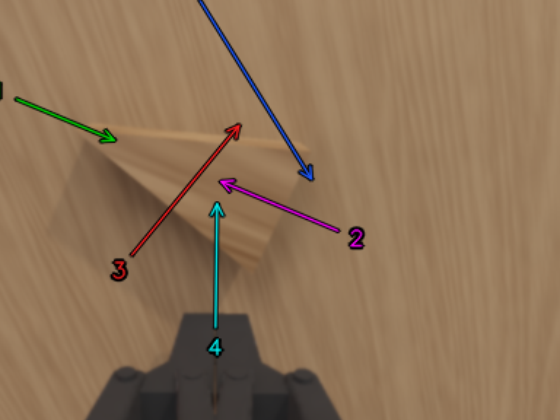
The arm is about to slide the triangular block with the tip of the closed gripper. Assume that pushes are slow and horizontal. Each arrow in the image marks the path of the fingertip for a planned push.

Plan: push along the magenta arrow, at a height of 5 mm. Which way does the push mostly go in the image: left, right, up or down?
left

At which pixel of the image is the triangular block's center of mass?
[215, 181]

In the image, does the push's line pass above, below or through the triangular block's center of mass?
Through it

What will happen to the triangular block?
It slides along with almost no turn.
